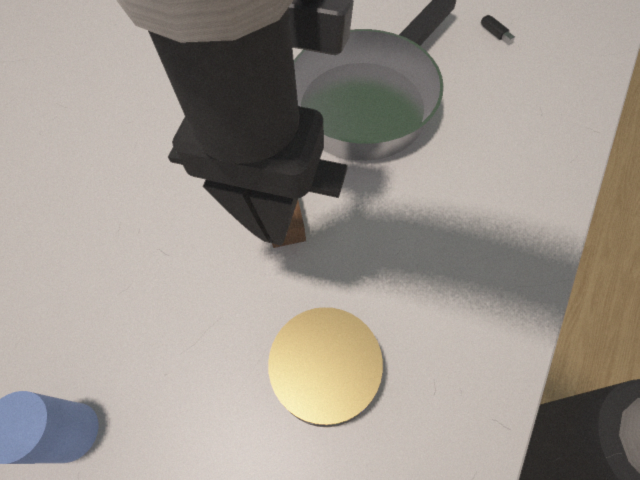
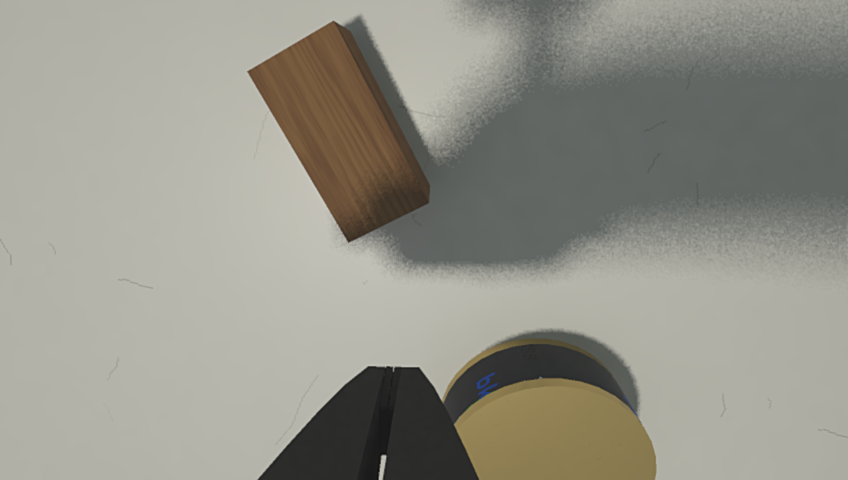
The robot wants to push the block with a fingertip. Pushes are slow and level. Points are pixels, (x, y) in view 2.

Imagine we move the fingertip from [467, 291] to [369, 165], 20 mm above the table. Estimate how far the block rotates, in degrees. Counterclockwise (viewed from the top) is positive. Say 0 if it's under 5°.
0
